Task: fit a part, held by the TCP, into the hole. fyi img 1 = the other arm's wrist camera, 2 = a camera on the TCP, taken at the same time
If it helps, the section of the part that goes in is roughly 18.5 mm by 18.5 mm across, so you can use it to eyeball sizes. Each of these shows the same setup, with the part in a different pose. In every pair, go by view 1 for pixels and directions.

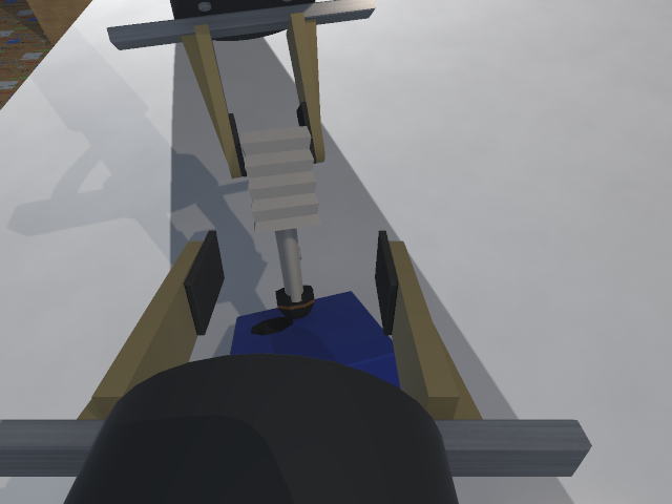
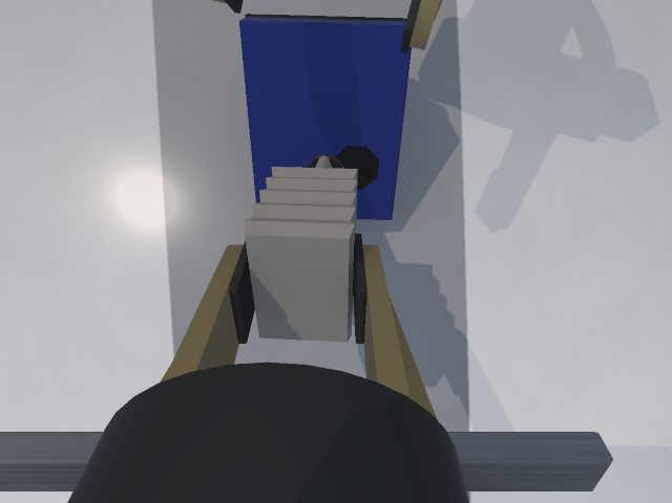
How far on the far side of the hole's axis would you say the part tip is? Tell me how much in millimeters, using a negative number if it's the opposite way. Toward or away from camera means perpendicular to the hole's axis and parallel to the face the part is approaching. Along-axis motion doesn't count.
+0.4
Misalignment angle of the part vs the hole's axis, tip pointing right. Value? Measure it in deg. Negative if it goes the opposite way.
-4
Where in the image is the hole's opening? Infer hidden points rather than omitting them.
(272, 325)
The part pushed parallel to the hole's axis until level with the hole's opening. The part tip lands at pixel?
(298, 319)

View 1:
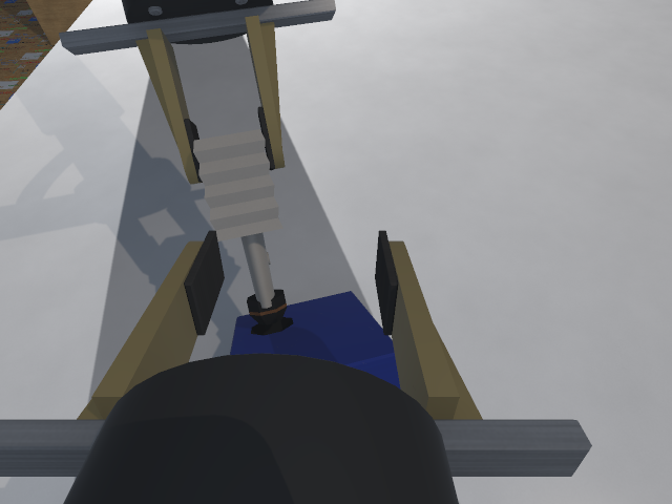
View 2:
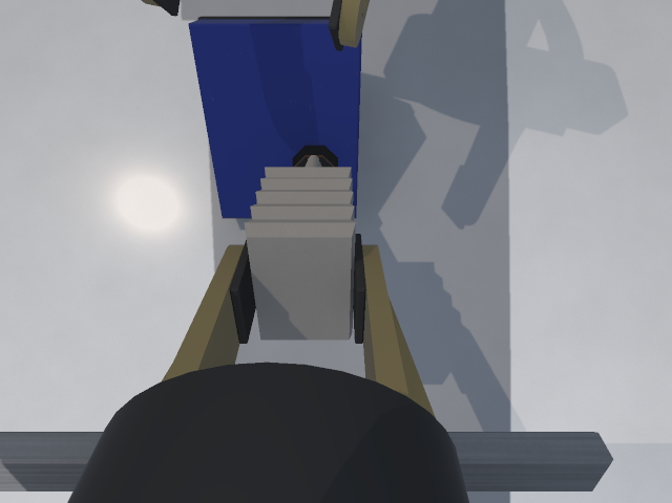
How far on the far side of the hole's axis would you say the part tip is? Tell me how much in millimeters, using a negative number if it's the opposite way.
0.0
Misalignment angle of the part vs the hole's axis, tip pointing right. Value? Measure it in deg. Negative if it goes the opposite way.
0
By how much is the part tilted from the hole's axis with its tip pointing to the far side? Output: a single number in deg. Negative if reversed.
0
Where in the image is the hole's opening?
(272, 325)
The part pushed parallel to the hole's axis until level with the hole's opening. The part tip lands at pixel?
(272, 325)

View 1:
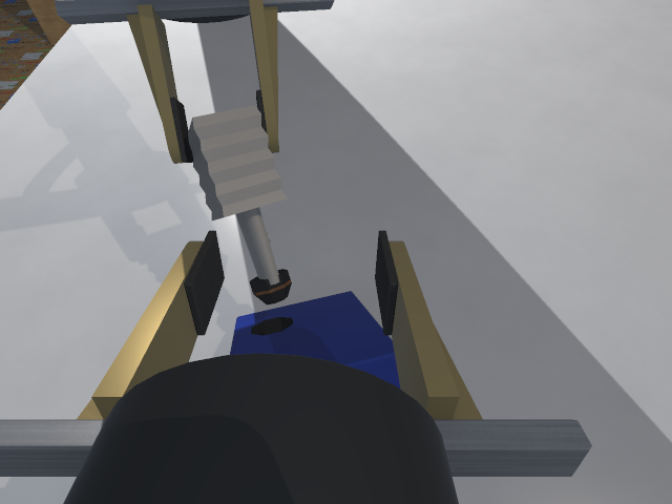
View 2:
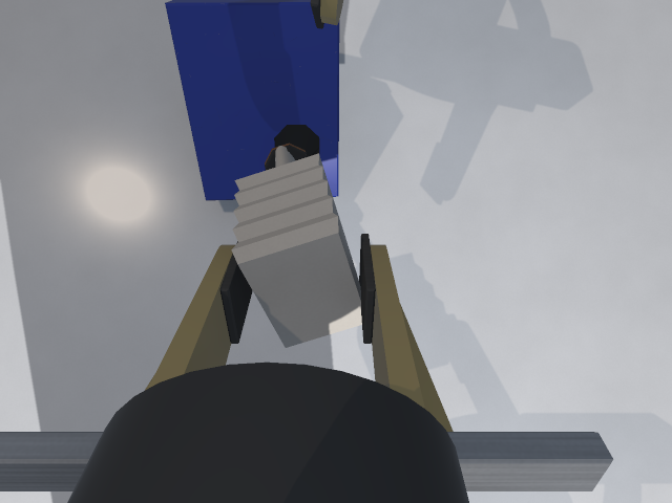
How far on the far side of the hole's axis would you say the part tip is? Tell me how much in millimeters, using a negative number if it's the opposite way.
+0.1
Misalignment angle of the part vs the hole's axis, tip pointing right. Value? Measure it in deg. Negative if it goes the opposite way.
+6
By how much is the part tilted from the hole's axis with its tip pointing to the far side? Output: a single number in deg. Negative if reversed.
-3
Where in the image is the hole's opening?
(272, 325)
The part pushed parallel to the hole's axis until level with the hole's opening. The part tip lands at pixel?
(281, 323)

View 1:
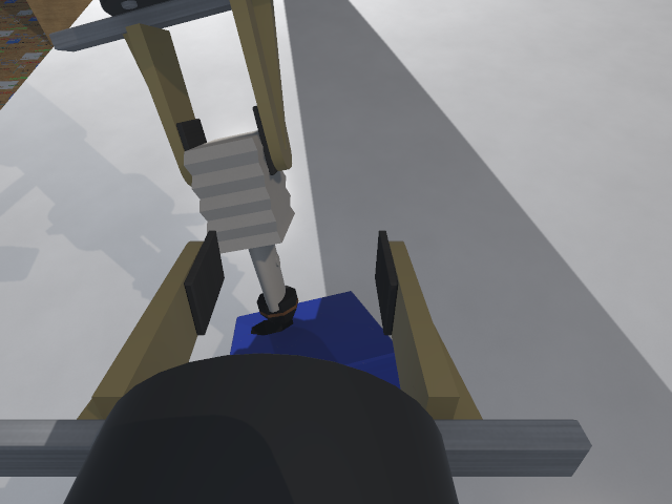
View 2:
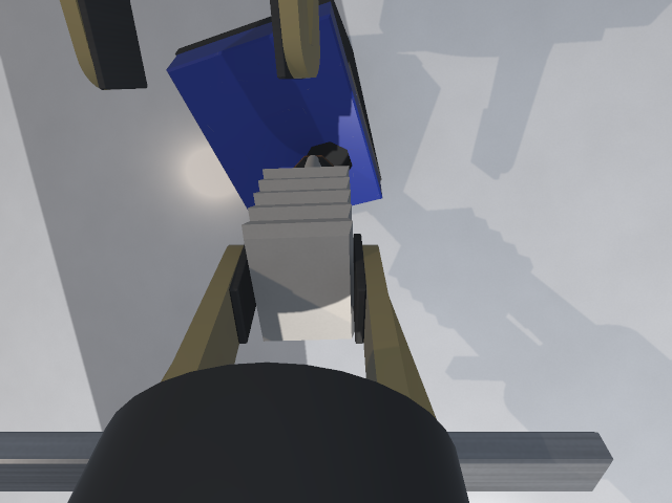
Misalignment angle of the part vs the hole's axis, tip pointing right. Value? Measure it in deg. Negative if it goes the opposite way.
+3
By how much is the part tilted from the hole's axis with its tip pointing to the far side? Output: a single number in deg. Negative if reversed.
+10
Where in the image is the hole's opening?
(272, 325)
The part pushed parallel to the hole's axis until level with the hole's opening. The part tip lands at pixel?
(283, 323)

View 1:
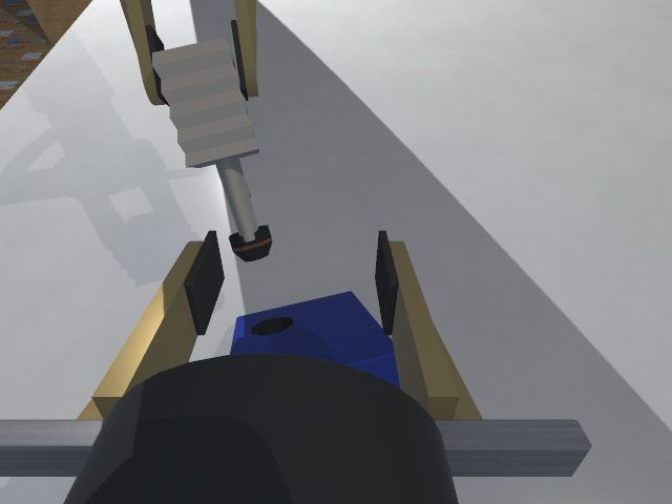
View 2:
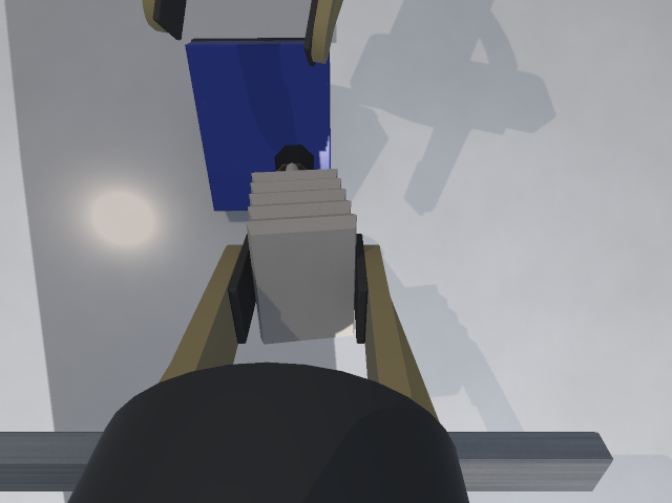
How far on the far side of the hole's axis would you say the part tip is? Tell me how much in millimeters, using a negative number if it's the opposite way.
-6.4
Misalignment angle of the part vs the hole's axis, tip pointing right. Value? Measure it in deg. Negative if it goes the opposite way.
+4
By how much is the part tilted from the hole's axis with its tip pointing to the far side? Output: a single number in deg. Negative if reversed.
+2
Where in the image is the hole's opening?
(272, 325)
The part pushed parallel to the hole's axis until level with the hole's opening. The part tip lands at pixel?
(272, 330)
